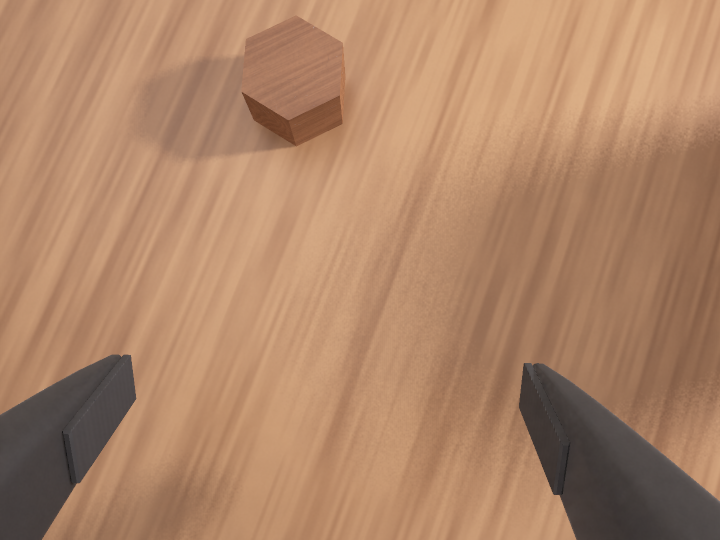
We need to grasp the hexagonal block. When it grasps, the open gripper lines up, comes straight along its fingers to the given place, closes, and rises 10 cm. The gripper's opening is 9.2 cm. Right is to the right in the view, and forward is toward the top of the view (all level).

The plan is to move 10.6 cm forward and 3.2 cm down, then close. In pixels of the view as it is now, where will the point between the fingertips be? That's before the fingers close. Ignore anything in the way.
(336, 42)

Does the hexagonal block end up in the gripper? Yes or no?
Yes
